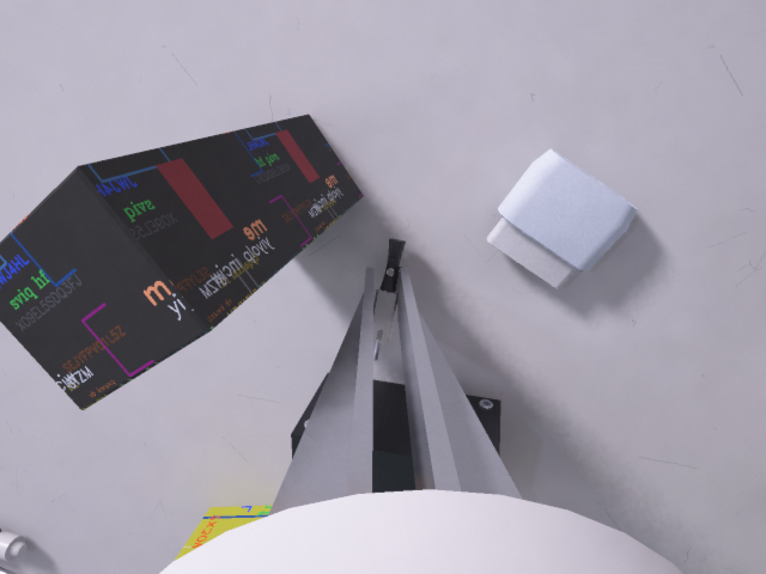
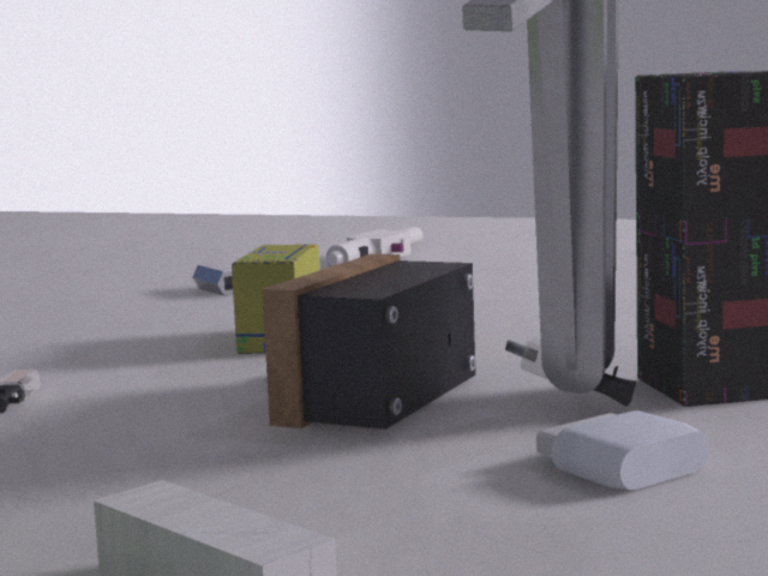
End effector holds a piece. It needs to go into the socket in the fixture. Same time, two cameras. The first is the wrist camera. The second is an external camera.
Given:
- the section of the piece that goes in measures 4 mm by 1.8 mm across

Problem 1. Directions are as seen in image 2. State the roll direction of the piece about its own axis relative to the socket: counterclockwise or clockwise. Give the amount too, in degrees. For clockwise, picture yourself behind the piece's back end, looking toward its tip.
Can't tell exactly from this view: probably between 5.0° clockwise and 23.0° counterclockwise. I'd look again from closer, or from another side.
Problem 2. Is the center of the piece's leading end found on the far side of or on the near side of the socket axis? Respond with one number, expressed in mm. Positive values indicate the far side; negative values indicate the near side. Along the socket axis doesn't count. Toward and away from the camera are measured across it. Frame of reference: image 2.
-2.1
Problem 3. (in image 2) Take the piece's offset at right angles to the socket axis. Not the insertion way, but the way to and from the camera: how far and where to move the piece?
2.1 mm farther from the camera
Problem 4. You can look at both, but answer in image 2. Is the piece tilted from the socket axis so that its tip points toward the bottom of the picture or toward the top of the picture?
up
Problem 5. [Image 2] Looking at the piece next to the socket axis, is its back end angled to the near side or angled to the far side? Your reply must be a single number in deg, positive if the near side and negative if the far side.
1.5
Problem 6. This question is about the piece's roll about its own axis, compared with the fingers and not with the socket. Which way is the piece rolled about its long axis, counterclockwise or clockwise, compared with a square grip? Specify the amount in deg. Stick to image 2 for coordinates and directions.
Can't tell exactly from this view: probably between 32.0° clockwise and 4.0° clockwise. A closer look or another angle would help.
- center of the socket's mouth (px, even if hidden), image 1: (367, 405)
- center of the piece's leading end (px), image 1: (375, 358)
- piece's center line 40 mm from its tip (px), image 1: (396, 246)
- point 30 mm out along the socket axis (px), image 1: (369, 334)
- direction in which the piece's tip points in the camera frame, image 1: [-0.18, 0.97, 0.16]
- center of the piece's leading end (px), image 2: (506, 345)
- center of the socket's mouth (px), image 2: (449, 339)
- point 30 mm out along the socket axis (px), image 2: (538, 345)
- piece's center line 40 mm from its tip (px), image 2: (623, 391)
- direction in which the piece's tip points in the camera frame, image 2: [-0.83, -0.32, 0.46]
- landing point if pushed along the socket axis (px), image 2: (446, 341)
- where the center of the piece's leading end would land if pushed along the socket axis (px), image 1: (373, 406)
